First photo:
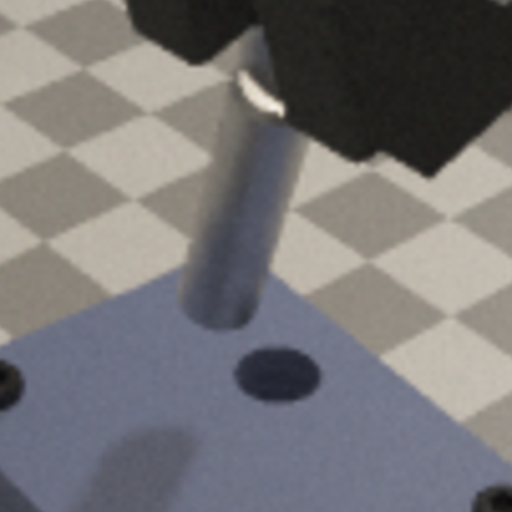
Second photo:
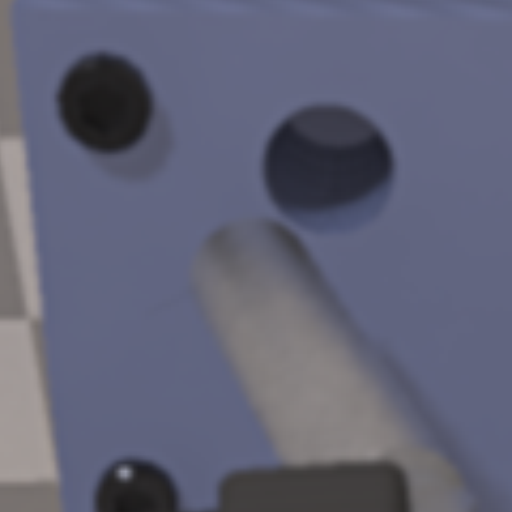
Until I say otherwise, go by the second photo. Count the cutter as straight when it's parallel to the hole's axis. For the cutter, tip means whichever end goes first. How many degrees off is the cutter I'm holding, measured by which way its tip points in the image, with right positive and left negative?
-19°
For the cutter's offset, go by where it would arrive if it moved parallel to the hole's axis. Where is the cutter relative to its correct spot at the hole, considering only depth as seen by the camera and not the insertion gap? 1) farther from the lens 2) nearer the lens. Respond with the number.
1
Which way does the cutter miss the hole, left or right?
left
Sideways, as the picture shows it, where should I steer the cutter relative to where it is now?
Further right
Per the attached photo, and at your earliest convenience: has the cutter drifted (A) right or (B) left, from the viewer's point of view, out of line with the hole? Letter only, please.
B
